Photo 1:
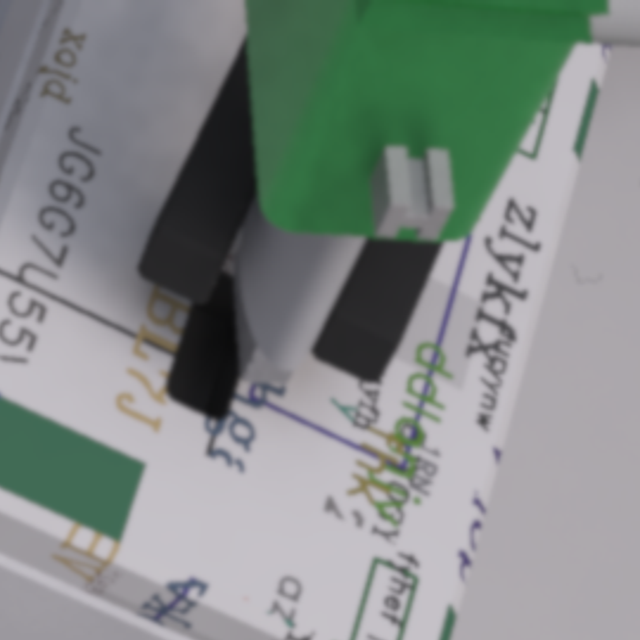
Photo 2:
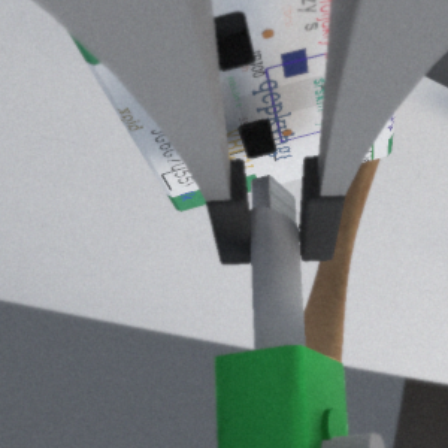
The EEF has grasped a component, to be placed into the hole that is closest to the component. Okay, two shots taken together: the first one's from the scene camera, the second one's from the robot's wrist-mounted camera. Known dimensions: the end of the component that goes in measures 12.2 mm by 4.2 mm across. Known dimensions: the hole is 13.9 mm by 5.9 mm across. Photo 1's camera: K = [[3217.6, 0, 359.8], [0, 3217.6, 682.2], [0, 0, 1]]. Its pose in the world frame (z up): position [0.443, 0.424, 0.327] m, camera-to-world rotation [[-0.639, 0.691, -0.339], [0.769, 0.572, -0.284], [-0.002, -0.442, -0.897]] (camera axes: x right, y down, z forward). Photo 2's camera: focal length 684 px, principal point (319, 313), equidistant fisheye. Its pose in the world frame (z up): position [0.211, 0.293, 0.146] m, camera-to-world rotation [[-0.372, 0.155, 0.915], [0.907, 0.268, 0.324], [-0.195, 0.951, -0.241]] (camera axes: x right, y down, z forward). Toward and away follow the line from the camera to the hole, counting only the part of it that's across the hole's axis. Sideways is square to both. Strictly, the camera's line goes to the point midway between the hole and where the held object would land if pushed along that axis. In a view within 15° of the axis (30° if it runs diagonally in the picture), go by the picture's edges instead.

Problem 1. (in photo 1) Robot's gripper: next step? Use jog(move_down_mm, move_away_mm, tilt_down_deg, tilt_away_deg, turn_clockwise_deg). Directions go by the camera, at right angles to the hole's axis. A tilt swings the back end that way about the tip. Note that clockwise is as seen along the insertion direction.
jog(-1.4, 2.1, 11, 4, 19)
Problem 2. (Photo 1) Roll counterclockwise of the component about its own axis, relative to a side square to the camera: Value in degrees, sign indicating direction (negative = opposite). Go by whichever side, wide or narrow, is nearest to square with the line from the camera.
25
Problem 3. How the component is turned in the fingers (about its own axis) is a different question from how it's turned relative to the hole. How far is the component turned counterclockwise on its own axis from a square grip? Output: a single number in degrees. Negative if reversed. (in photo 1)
25
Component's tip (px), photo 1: (259, 322)
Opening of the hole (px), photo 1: (215, 343)
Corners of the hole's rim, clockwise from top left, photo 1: (206, 265), (264, 293), (223, 422), (164, 394)
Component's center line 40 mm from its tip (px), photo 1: (376, 68)
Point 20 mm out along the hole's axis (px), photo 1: (308, 250)
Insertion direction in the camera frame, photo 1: [-0.43, 0.30, 0.85]
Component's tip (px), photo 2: (273, 188)
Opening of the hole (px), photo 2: (258, 139)
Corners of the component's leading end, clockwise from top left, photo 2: (251, 179), (269, 174), (294, 196), (277, 201)
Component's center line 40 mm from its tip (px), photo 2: (283, 388)
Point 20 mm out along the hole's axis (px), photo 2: (281, 227)
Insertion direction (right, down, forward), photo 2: [-0.26, -0.93, 0.26]
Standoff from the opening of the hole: 10.4 mm
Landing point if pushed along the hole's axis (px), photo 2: (262, 144)
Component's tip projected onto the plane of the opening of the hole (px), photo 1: (212, 368)
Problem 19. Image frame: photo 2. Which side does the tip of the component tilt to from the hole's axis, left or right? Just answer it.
Right
